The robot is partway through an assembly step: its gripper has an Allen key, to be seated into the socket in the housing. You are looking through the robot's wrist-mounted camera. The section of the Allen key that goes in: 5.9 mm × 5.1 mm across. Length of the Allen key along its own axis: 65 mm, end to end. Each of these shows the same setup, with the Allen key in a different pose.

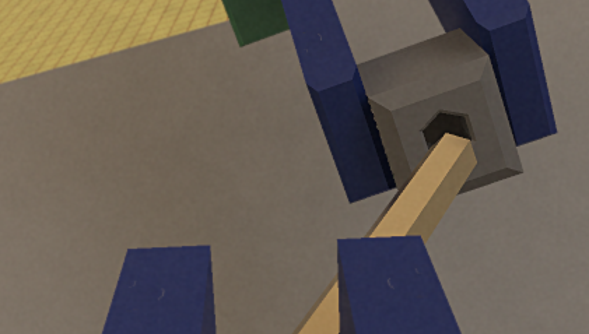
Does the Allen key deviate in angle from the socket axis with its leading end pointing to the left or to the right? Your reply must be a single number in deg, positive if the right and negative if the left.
24
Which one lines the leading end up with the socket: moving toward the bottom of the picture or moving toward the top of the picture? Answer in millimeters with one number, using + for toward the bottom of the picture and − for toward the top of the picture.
1
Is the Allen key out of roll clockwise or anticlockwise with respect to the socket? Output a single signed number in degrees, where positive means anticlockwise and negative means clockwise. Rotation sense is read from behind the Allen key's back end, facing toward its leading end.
0
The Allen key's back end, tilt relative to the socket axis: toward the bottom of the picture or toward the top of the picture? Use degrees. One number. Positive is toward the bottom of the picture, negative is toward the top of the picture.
9
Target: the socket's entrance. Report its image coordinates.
(447, 136)
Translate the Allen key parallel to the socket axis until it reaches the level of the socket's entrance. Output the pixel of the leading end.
(439, 131)
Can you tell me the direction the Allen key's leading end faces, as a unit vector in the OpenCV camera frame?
[0.41, -0.43, 0.80]

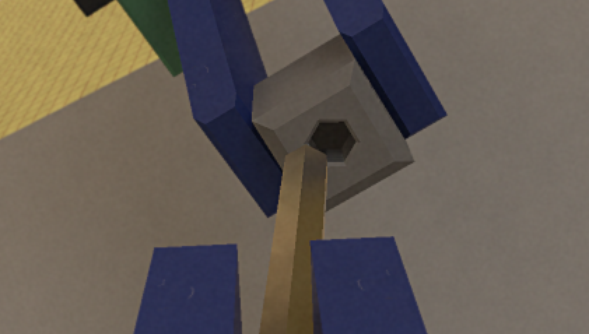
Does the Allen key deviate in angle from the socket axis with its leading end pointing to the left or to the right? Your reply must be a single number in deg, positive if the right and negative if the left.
4
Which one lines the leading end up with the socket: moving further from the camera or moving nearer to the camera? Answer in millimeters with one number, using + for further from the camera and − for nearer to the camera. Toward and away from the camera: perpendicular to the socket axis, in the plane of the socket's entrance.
2
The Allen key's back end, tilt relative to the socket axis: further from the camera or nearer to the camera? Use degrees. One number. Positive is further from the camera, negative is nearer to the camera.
4
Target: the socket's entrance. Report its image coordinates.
(332, 143)
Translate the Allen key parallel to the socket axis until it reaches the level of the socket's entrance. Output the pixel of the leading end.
(303, 135)
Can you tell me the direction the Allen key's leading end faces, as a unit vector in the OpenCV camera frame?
[0.09, -0.41, 0.91]

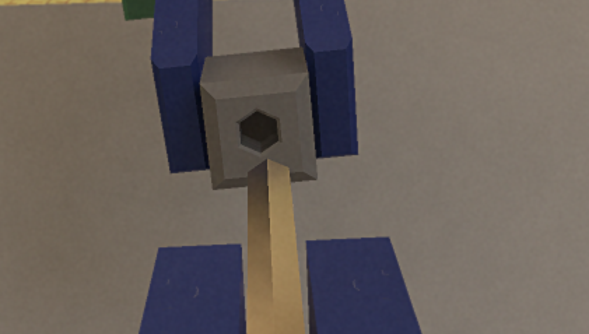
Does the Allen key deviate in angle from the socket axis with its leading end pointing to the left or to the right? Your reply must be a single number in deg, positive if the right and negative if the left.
0
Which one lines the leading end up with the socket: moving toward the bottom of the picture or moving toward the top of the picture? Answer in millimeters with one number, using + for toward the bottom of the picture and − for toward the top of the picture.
1
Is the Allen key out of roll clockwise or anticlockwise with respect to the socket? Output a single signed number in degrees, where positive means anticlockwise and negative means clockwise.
1
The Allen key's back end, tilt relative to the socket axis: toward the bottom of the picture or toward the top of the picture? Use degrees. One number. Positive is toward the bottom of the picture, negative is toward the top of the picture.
3
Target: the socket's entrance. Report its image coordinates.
(258, 132)
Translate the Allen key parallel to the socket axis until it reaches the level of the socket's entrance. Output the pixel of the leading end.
(267, 125)
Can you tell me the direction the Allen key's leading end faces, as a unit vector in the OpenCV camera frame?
[0.01, -0.37, 0.93]

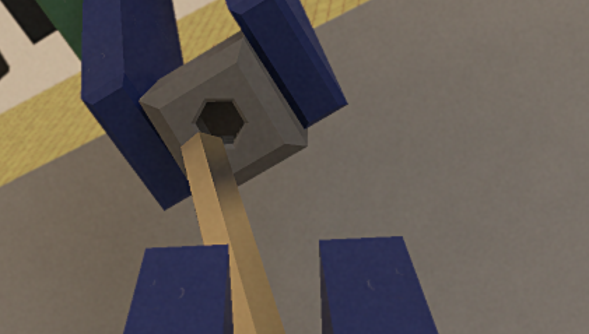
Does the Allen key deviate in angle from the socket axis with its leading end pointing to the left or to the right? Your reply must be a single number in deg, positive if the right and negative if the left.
-11
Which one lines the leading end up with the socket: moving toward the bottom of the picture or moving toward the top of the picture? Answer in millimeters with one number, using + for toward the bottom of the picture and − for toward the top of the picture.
-2
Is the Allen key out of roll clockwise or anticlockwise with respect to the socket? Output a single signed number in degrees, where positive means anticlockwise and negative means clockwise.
-21
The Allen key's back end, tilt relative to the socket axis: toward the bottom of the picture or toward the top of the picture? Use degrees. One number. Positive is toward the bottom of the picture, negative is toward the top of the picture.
12
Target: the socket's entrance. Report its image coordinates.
(219, 123)
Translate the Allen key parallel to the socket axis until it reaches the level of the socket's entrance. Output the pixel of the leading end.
(209, 138)
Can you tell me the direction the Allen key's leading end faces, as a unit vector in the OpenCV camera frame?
[-0.13, -0.45, 0.88]

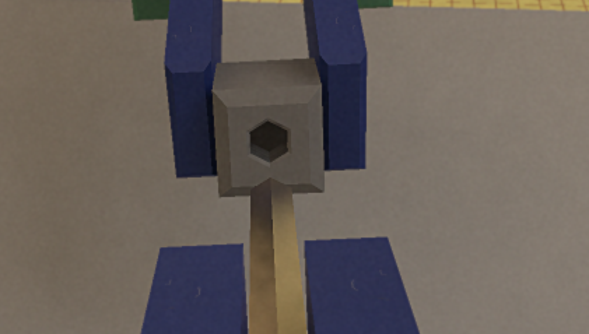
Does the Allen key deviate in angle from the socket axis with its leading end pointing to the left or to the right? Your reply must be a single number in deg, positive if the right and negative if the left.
0
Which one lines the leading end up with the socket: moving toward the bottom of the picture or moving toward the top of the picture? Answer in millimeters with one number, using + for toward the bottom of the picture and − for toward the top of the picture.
0
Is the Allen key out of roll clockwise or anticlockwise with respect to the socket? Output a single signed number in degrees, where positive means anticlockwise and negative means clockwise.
0
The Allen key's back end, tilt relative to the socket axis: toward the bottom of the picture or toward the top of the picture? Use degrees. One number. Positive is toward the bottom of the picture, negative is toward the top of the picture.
0
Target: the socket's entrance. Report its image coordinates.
(268, 142)
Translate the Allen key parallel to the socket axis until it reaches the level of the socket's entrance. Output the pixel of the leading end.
(268, 142)
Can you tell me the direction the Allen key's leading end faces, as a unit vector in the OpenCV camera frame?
[0.02, -0.32, 0.95]

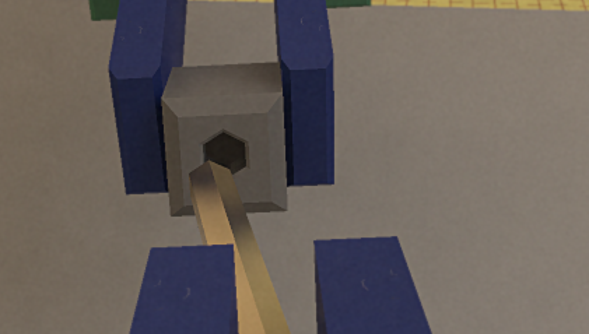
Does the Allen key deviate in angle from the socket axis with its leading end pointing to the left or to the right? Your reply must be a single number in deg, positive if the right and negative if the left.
-8
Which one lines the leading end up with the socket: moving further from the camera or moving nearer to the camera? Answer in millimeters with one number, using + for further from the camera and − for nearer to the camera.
0
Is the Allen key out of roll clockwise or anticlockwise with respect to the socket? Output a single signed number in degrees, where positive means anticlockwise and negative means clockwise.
0
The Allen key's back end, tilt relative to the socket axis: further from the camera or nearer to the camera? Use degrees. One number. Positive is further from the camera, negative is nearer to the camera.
2
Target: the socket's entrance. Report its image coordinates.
(224, 156)
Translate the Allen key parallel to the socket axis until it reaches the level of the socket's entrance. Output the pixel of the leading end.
(212, 158)
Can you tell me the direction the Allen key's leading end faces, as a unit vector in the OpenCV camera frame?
[-0.12, -0.37, 0.92]

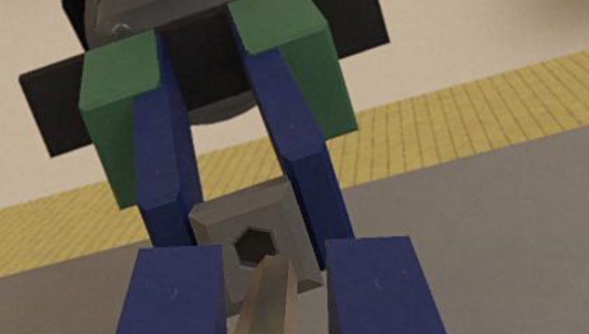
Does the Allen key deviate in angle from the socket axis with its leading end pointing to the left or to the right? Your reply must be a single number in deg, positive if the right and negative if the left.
3
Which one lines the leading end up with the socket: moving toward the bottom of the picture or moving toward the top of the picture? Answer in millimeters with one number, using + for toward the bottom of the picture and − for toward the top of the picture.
-1
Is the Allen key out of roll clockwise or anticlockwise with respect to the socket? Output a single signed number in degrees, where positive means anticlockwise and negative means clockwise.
2
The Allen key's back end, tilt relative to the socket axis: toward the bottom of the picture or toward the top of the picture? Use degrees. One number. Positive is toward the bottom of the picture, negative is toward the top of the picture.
1
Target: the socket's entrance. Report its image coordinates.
(255, 249)
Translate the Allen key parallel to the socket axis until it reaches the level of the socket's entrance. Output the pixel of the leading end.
(270, 253)
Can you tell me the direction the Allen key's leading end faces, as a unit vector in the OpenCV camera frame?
[0.06, -0.11, 0.99]

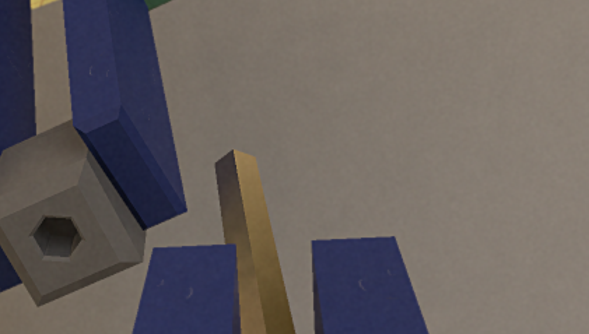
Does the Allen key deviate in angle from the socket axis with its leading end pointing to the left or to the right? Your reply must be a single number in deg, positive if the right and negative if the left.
-2
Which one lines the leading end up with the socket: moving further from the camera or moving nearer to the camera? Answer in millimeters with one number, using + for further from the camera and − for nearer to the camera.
15
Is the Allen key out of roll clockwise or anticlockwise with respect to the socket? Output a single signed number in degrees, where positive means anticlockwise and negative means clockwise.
-16
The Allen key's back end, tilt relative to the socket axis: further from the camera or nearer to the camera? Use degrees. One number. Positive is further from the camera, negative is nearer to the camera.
0
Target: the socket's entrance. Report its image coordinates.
(57, 238)
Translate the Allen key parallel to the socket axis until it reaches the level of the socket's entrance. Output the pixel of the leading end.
(235, 154)
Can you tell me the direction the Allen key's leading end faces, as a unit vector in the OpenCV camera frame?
[-0.06, -0.40, 0.92]
